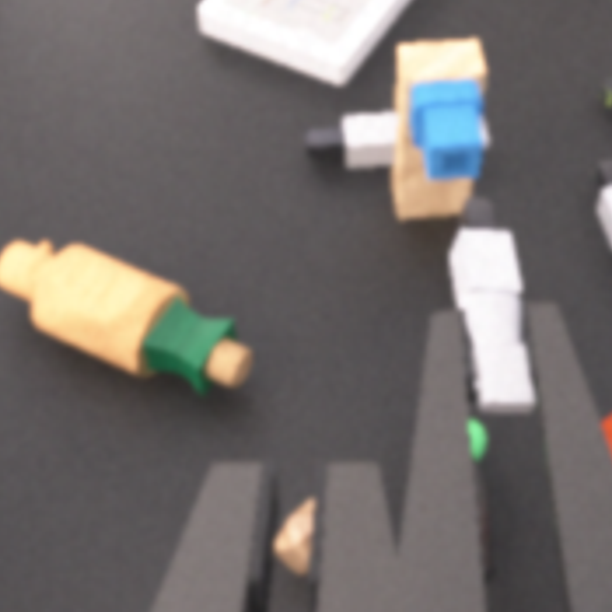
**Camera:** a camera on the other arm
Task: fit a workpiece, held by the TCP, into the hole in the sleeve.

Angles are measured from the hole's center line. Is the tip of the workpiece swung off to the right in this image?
Yes.
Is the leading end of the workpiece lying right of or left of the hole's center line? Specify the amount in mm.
right, 2 mm
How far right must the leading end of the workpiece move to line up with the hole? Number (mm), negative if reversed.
-2
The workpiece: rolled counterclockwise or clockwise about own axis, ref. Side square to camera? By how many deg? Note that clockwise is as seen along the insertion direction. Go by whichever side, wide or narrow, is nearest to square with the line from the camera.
Hard to tell from this view: somewhere between 55° clockwise and 6° clockwise. I'd look again from closer, or from another side.
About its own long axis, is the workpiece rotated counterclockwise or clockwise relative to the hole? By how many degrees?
Hard to tell from this view: probably between 34° clockwise and 15° counterclockwise. I'd look again from closer, or from another side.
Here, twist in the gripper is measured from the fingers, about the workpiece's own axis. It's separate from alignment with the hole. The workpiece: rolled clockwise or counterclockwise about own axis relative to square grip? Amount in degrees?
Hard to tell from this view: probably between 55° clockwise and 7° clockwise. A closer look or another angle would help.
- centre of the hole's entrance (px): (455, 162)
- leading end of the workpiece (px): (472, 204)
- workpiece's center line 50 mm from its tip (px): (505, 388)
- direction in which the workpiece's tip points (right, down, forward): [-0.09, -0.78, 0.62]
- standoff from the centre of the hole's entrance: 15 mm
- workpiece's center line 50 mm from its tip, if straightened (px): (512, 386)
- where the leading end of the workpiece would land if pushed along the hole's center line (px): (462, 157)
